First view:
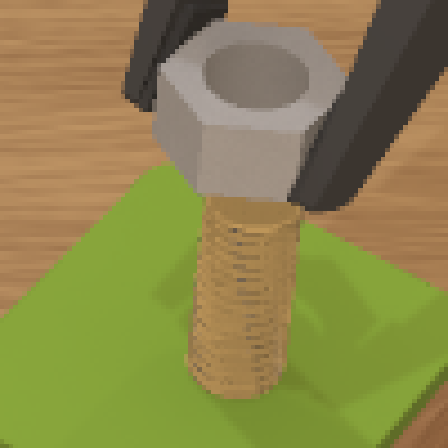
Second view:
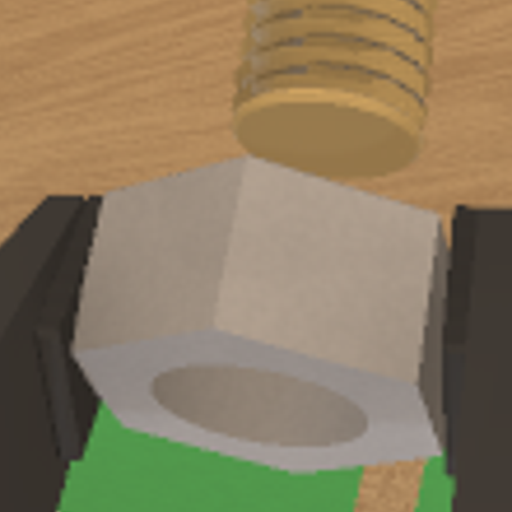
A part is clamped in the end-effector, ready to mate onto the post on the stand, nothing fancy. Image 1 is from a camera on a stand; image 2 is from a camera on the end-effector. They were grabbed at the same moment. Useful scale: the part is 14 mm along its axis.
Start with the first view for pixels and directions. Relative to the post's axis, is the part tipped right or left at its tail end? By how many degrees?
0°
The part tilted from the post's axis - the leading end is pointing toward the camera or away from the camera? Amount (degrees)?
toward, 5°
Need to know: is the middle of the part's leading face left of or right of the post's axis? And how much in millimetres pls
left, 1.9 mm
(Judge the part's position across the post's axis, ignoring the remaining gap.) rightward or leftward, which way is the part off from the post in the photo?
leftward
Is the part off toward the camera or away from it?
away
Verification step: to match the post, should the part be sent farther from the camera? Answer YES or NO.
NO
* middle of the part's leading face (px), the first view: (248,145)
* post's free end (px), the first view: (255,193)
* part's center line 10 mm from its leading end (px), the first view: (254,94)
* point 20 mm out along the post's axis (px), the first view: (265,98)
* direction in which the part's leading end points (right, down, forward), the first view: [-0.12, 0.84, 0.53]
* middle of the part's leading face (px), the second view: (287,246)
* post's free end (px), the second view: (326,142)
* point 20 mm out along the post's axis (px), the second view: (299,382)
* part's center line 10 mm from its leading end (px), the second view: (266,364)
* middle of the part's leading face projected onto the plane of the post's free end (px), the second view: (300,141)
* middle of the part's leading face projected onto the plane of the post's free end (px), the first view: (243,187)
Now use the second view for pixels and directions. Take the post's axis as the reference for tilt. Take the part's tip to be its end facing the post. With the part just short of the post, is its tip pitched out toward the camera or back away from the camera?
Back away from the camera
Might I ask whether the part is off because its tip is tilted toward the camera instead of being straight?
No
